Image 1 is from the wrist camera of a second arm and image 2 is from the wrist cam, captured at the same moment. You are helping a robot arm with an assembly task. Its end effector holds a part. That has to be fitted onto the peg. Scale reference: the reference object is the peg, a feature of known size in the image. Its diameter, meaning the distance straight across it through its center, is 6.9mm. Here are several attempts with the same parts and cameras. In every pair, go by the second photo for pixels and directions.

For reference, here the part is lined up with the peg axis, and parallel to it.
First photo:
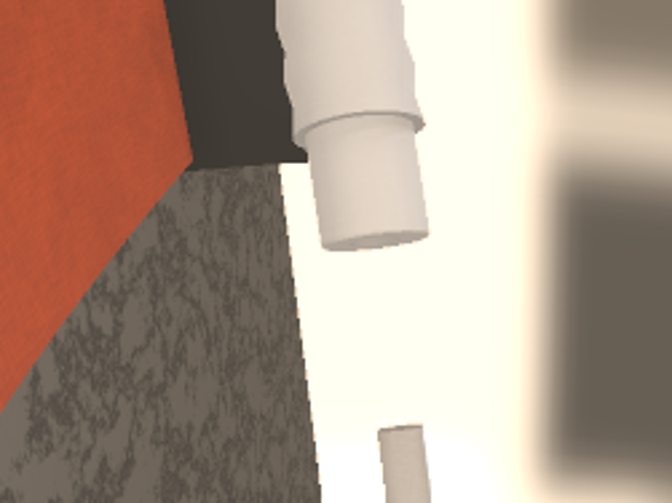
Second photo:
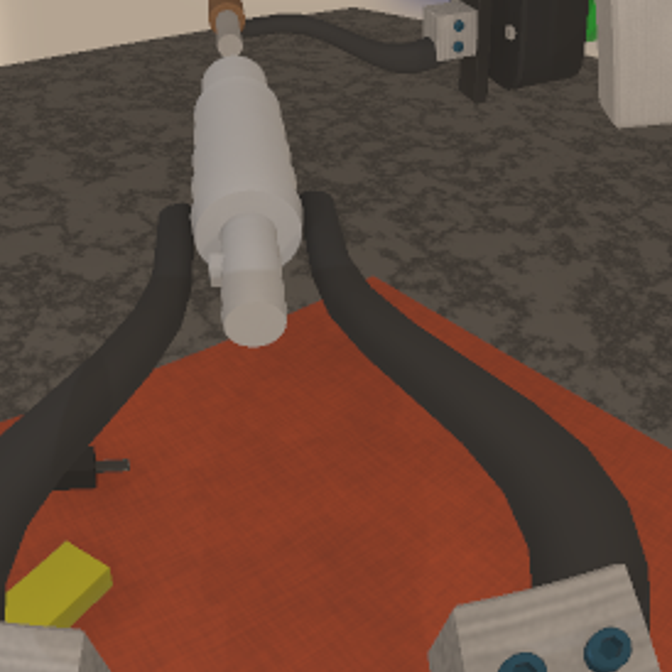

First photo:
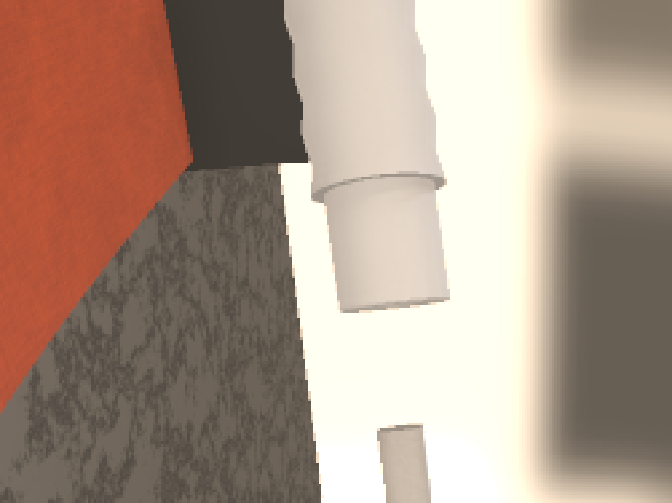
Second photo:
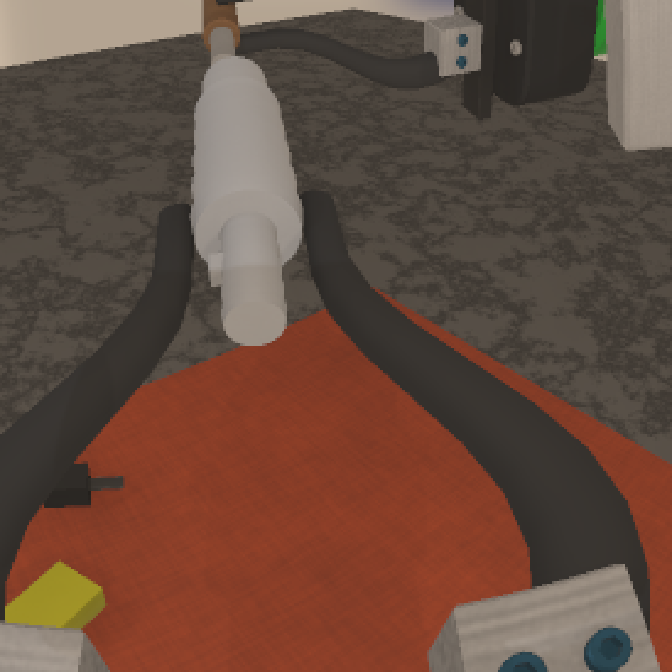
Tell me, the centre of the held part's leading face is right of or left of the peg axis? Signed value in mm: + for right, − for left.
2.1
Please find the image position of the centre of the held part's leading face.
[234, 86]
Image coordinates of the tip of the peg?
[223, 65]

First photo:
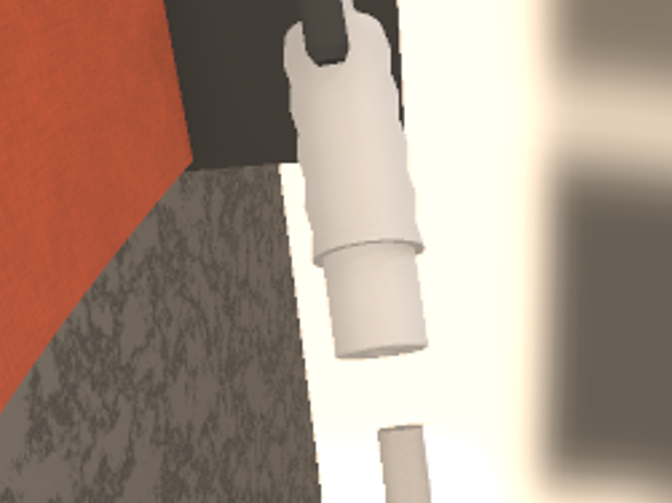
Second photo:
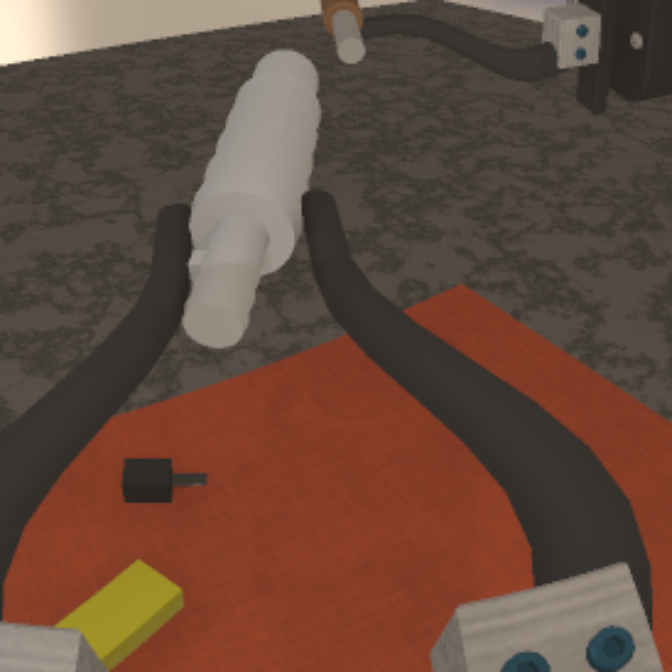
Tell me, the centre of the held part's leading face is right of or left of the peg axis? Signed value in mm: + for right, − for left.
-16.8
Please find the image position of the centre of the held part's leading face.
[286, 79]
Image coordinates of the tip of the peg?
[351, 50]
